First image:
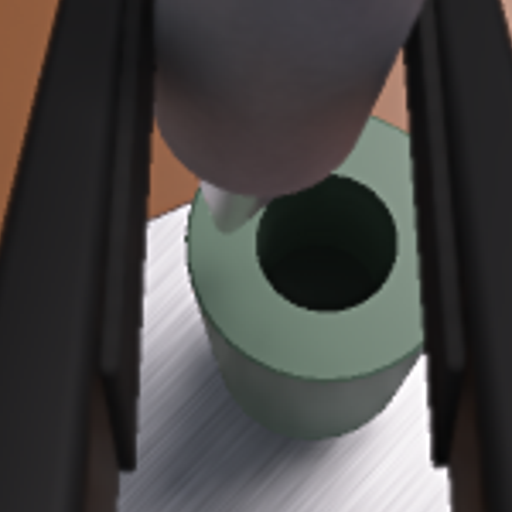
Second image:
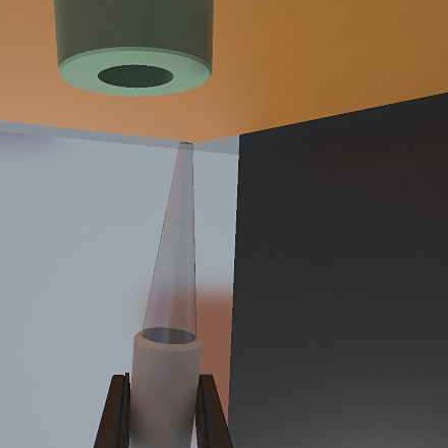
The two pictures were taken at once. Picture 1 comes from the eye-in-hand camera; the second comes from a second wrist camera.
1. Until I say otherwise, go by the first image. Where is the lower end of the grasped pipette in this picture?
(227, 221)
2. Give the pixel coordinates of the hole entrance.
(326, 242)
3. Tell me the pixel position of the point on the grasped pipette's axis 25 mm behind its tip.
(247, 143)
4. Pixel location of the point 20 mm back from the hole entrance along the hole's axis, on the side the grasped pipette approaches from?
(332, 197)
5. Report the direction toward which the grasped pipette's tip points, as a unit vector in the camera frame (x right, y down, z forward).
[-0.09, 0.45, 0.89]
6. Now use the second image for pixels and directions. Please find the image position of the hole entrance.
(135, 77)
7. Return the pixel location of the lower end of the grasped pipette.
(186, 143)
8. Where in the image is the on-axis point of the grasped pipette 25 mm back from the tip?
(173, 279)
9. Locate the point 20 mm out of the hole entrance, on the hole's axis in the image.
(138, 198)
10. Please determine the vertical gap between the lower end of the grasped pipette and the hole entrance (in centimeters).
1.05
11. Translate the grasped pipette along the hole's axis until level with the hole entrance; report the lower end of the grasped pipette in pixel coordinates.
(186, 76)
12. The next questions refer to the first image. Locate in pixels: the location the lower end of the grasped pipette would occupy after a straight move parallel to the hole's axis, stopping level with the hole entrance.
(231, 243)
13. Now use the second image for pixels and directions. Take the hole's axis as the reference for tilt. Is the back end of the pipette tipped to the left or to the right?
left
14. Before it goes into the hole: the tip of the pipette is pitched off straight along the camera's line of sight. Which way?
Toward the lens
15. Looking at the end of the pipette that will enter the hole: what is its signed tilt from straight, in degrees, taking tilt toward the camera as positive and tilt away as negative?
2°
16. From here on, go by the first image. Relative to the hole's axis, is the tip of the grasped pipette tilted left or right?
Left
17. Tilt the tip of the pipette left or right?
Right
